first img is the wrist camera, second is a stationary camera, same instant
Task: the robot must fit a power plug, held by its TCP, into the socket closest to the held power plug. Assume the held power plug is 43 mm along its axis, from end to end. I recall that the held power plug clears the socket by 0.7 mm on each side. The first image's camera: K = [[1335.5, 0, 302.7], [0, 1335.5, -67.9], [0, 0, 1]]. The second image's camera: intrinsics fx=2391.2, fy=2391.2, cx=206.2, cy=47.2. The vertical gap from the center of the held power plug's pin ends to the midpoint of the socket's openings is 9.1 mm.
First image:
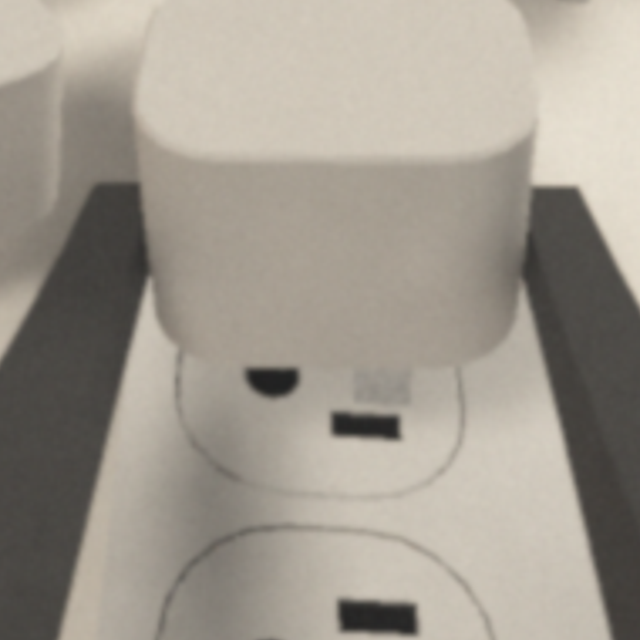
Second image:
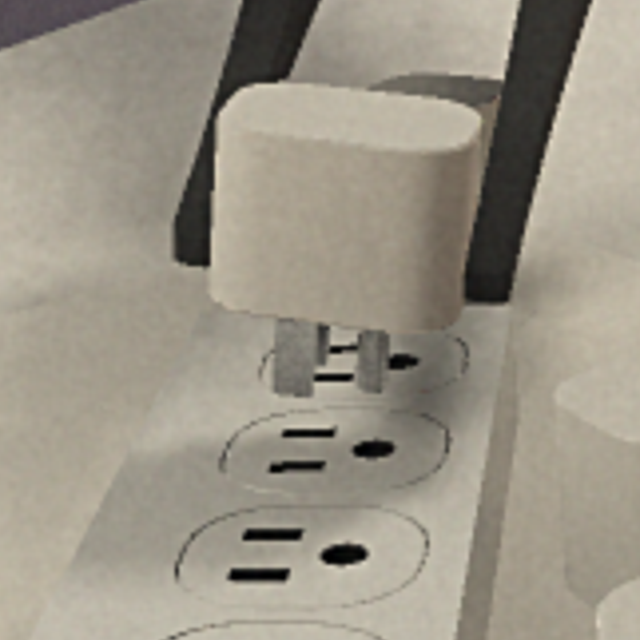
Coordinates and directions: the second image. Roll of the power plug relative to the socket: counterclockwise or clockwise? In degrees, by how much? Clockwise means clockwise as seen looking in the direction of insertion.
clockwise, 2 degrees
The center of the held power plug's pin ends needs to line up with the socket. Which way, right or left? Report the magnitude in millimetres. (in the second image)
0 mm
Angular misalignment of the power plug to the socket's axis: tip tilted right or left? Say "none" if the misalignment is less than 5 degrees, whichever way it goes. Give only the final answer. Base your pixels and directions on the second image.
left
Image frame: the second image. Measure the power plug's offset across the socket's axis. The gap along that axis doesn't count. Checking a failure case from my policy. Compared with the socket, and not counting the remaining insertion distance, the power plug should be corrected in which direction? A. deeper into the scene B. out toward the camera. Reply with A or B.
B
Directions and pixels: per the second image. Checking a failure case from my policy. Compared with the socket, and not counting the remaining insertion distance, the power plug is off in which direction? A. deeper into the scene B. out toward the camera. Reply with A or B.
A
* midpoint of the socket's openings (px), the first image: [320, 378]
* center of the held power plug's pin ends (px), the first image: [335, 354]
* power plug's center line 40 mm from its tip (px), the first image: [335, 82]
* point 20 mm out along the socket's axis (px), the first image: [344, 261]
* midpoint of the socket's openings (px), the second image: [335, 449]
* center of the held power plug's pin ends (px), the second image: [332, 384]
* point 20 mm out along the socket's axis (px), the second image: [325, 326]
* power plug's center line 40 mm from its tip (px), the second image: [349, 136]
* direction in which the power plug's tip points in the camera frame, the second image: [-0.05, 0.96, 0.26]
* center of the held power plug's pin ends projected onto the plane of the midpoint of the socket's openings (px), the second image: [337, 439]
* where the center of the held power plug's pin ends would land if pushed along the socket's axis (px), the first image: [324, 405]
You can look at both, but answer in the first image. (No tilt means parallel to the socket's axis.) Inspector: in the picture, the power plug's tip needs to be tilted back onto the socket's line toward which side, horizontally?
Left
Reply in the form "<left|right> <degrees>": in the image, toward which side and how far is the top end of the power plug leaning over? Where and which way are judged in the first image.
left 8
